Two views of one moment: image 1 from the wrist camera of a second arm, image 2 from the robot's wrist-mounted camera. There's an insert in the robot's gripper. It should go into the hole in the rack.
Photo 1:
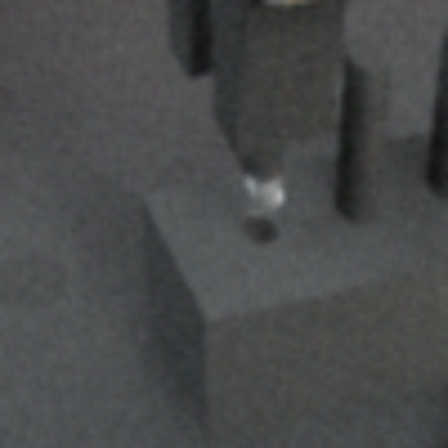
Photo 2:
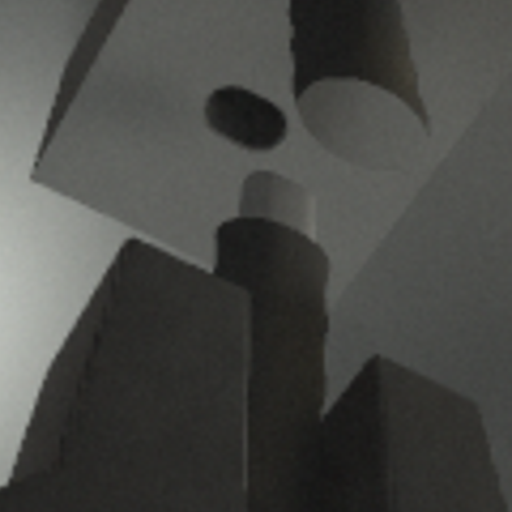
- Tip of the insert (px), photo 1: (266, 195)
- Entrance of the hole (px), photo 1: (260, 227)
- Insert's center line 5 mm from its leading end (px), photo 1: (262, 171)
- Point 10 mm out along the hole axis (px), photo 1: (261, 176)
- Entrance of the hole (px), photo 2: (244, 118)
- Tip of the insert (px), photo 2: (277, 194)
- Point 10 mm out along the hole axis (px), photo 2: (243, 173)
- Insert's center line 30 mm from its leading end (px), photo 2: (256, 482)
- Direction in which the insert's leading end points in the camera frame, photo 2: [0.05, -0.77, 0.63]
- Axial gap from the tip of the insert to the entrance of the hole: 9.3 mm
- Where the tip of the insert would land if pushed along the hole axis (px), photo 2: (276, 142)
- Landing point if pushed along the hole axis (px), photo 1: (264, 242)

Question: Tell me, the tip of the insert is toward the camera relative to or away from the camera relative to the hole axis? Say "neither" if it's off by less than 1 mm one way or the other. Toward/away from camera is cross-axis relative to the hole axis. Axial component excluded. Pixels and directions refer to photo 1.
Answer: Toward

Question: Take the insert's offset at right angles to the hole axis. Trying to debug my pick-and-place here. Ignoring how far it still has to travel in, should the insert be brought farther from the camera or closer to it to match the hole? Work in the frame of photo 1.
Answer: Farther

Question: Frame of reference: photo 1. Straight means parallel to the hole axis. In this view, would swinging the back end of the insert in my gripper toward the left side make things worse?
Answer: Yes
